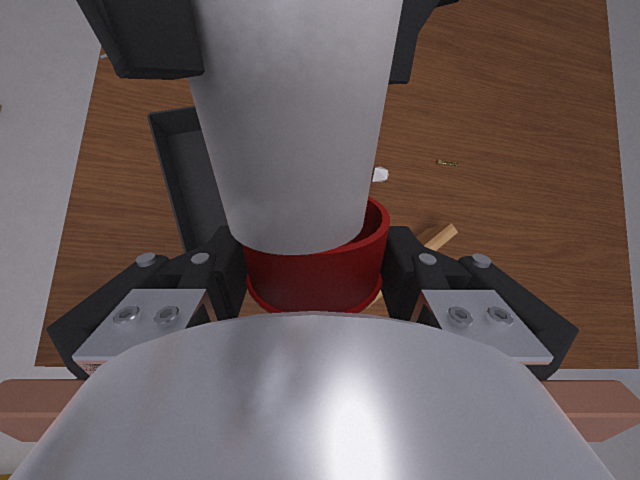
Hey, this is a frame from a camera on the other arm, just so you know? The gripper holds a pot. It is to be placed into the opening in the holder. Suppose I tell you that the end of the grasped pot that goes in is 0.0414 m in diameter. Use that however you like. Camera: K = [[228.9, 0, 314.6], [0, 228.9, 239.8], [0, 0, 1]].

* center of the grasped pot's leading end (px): (297, 216)
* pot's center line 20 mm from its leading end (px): (294, 150)
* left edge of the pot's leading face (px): (231, 217)
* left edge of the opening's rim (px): (246, 212)
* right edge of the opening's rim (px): (379, 209)
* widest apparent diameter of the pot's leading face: 134 px
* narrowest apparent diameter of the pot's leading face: 62 px
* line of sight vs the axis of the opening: 65 degrees
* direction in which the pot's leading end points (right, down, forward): [0.00, 0.84, 0.54]
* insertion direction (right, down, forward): [0.00, 0.84, 0.54]
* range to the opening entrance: 7.7 cm
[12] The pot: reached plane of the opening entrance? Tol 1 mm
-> yes
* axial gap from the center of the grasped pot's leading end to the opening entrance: 0.1 mm
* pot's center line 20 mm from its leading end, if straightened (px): (294, 150)
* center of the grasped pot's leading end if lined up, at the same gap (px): (314, 210)
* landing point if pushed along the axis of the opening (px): (297, 216)
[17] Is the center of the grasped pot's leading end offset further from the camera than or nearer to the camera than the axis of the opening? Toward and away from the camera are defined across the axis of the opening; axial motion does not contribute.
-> nearer
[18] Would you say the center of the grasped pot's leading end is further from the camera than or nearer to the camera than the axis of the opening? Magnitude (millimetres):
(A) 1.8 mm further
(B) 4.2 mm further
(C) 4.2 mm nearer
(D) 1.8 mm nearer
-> C
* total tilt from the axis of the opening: 0 degrees
